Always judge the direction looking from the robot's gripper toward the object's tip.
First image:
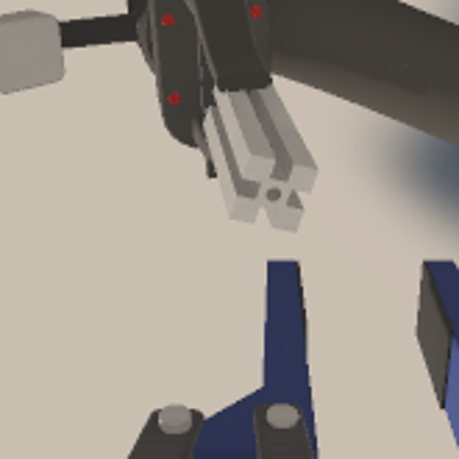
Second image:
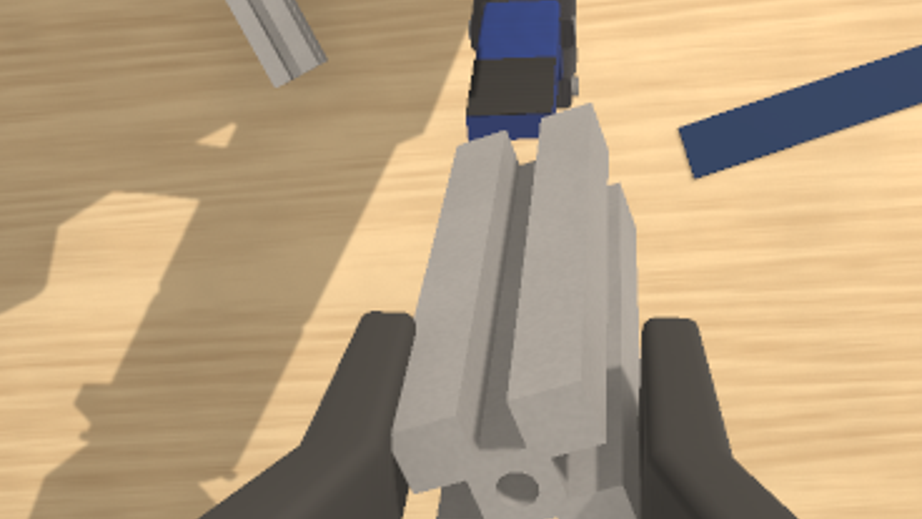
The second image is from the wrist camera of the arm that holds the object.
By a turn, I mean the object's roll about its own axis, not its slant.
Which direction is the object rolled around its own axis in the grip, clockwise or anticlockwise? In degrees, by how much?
Anticlockwise, 20°
